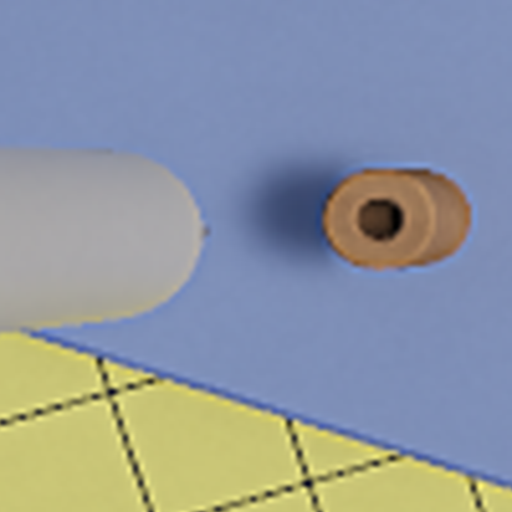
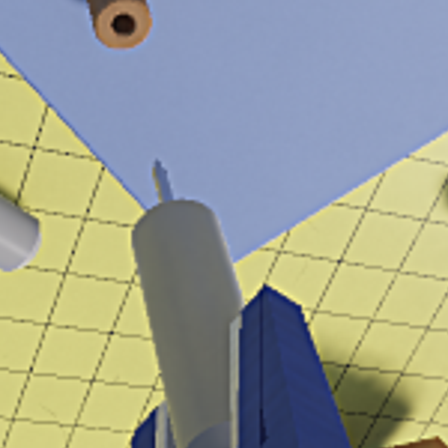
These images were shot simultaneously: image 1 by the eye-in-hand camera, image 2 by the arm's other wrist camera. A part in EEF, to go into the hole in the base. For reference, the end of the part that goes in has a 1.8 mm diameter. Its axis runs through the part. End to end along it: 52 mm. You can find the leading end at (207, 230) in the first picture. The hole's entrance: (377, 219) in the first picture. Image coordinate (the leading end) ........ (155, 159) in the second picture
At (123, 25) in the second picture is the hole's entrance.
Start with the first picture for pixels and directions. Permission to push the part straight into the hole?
Yes. It's lined up and straight, so slide it straight in.
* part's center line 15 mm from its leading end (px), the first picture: (108, 234)
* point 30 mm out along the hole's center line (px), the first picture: (234, 225)
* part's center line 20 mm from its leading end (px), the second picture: (182, 261)
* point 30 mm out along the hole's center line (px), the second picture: (155, 142)
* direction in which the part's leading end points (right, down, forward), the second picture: [-0.18, -0.62, 0.76]
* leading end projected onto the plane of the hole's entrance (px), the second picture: (119, 25)
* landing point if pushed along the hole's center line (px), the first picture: (372, 222)
